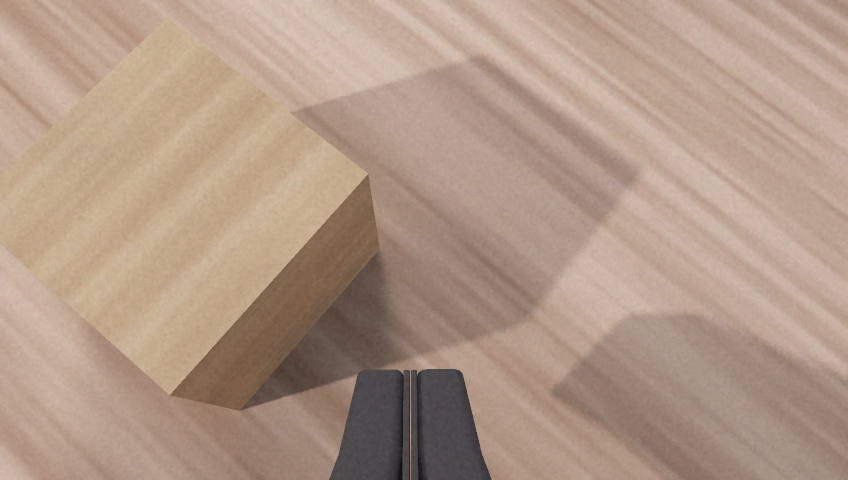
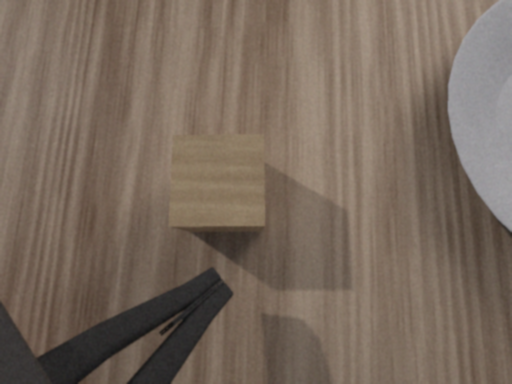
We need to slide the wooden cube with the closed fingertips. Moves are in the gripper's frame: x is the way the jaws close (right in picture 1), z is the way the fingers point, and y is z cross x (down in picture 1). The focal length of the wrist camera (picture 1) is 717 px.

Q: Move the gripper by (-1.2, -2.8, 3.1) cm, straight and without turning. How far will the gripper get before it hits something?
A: About 2.8 cm

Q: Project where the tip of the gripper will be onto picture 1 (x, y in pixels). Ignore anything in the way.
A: (352, 203)

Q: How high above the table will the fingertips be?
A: 4.0 cm
